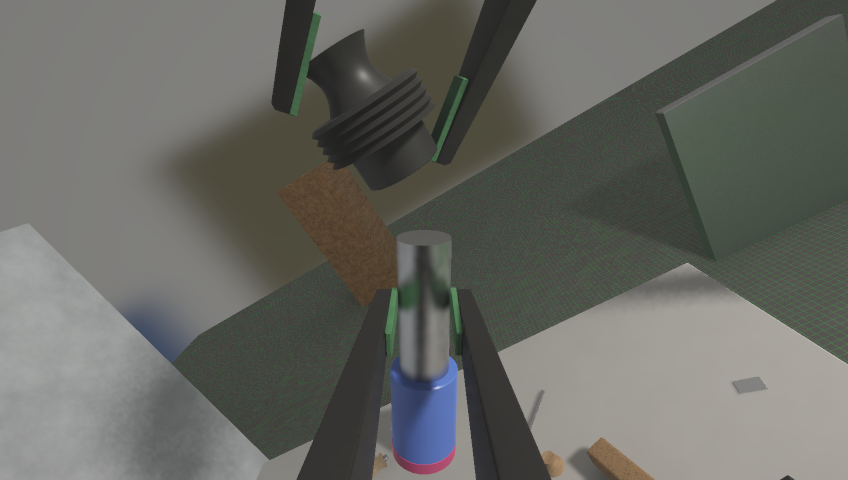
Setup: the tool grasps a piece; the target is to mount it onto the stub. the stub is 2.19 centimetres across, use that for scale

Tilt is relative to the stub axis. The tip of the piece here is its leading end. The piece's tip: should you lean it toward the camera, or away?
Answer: toward
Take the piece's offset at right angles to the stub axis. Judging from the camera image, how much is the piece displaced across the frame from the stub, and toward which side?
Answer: 8 mm toward the left
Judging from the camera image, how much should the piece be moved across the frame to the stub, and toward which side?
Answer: 8 mm toward the right
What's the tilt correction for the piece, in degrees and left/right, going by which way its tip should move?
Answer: 30.3° left
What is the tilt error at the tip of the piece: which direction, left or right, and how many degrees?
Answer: Right, 30.3°
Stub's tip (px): (424, 237)
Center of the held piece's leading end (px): (403, 168)
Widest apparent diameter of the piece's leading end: 79 px
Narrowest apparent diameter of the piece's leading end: 18 px
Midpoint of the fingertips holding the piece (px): (366, 137)
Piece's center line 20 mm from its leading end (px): (374, 120)
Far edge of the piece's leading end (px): (401, 159)
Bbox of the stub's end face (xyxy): [396, 230, 451, 245]
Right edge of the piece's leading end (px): (437, 148)
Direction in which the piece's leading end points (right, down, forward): [0.50, 0.77, 0.40]
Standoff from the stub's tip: 27 mm
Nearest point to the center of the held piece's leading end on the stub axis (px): (424, 168)
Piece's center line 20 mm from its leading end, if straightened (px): (402, 112)
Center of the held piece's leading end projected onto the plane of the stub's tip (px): (404, 236)
